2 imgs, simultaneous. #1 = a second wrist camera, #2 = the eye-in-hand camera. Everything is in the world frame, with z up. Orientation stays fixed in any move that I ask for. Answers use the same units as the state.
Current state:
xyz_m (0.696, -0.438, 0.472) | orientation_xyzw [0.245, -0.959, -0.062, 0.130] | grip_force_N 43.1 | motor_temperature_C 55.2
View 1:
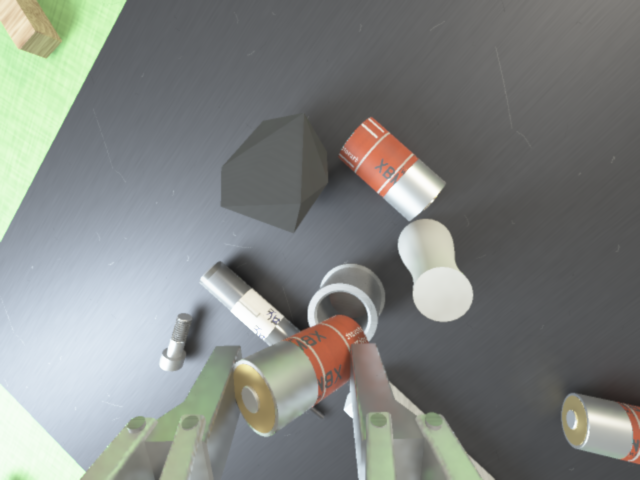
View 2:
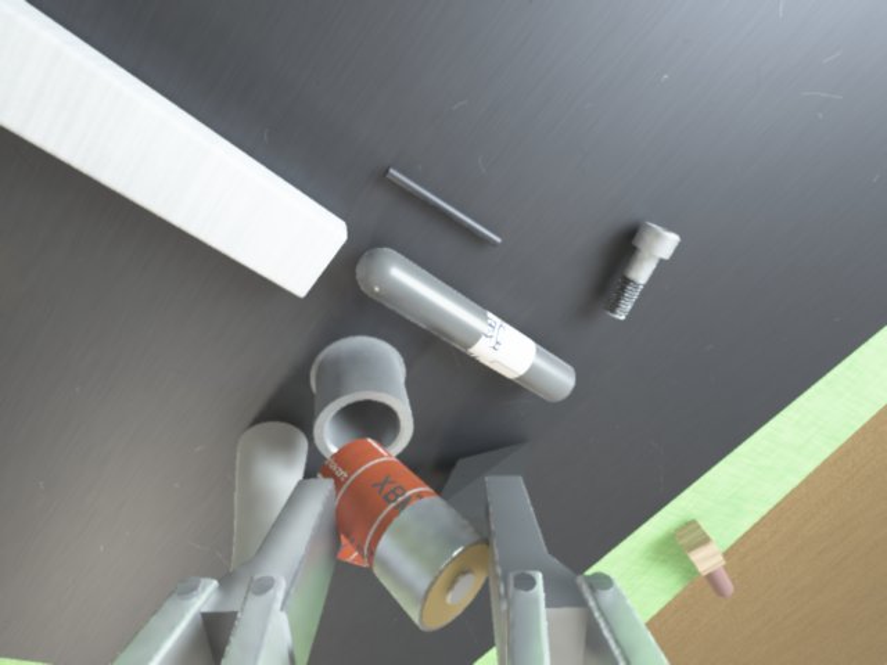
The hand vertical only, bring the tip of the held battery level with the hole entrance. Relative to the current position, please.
(0.000, 0.000, -0.022)
